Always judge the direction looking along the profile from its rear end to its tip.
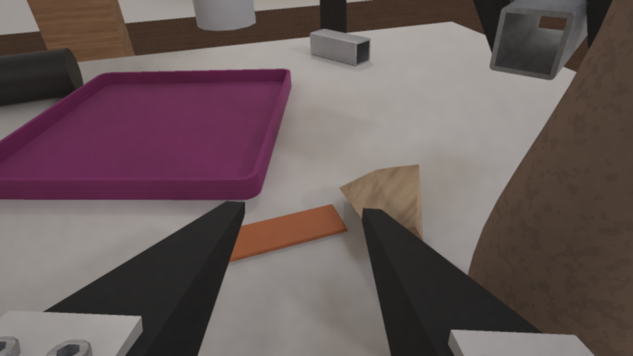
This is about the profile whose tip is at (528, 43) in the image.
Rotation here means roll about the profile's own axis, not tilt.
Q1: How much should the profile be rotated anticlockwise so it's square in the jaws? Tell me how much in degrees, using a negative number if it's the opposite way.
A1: -19
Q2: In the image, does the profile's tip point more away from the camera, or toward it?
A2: Toward
